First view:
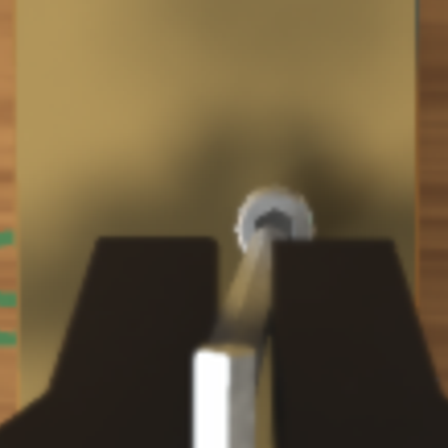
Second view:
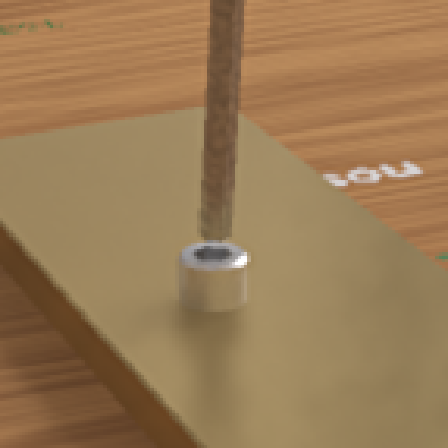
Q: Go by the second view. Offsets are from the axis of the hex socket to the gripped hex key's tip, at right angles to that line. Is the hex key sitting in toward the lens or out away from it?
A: out
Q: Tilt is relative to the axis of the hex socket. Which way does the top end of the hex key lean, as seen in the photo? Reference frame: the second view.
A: Right
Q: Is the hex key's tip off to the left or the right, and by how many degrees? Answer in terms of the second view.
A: The left, 3°
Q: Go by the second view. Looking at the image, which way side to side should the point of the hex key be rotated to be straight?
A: Right
